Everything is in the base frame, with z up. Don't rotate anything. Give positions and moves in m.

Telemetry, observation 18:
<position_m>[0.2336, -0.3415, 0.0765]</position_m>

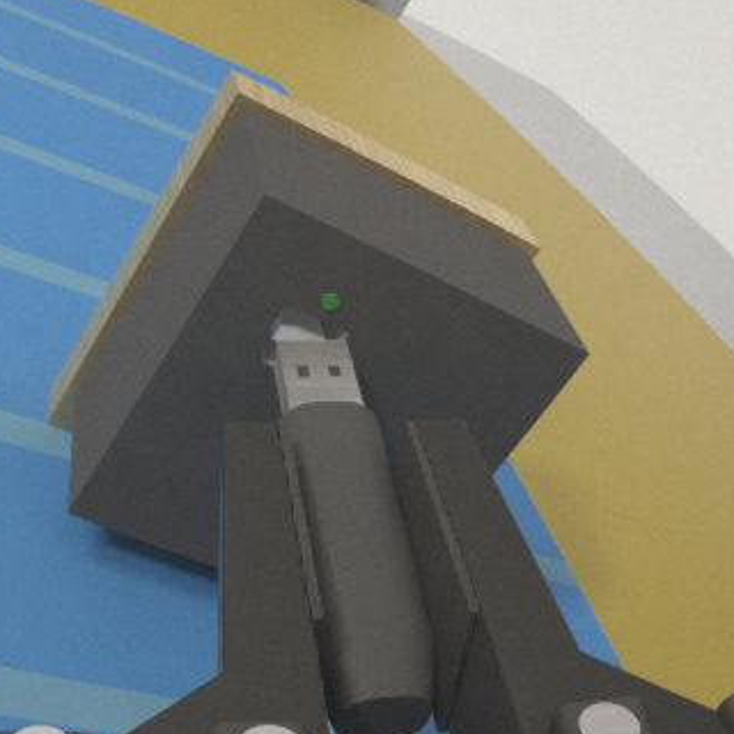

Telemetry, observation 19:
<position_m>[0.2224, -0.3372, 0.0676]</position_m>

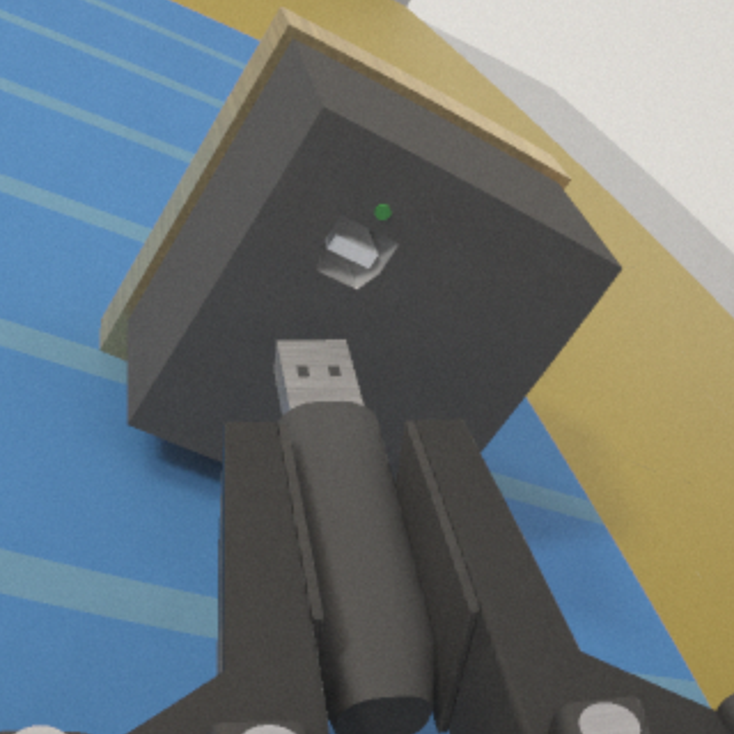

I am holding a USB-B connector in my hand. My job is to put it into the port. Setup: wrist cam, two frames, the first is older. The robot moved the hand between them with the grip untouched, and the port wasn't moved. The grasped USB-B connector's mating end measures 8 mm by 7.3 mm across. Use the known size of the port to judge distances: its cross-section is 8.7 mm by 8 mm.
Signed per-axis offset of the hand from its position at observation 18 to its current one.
[-0.0112, 0.0043, -0.0089]
